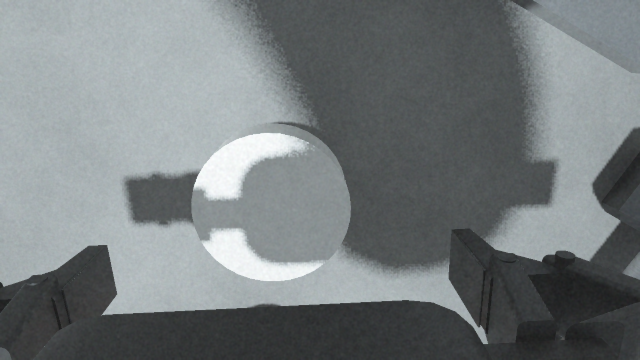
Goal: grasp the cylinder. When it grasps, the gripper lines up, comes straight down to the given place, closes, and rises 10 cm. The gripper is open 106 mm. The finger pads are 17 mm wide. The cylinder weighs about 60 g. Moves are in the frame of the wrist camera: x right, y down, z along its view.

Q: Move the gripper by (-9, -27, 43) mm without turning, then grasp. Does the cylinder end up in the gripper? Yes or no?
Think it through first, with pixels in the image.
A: Open fingertips: (141, 183) and (397, 172)
Their height above the table: 12 mm
Way in: clear.
The fingers overlap it by 8 mm from their tips.
Width at the pads: 63 mm
Once gripped, the pads press on it about 5° from head-on.
Weight: about 60 g
Center of mass: (273, 202), 11 mm horizontally from the middle of where it's gripped
The pads can hold that.
Answer: Yes

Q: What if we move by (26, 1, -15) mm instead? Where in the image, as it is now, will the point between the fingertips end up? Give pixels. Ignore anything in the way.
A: (370, 275)

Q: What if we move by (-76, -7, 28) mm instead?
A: (89, 228)
